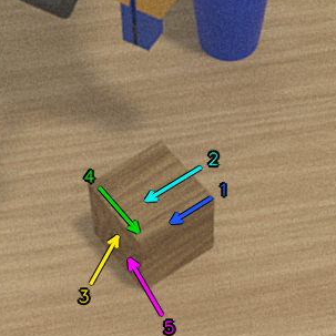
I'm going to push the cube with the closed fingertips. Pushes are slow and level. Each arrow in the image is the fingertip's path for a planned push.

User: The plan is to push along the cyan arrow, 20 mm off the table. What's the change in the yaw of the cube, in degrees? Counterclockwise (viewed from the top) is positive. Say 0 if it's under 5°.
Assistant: 28
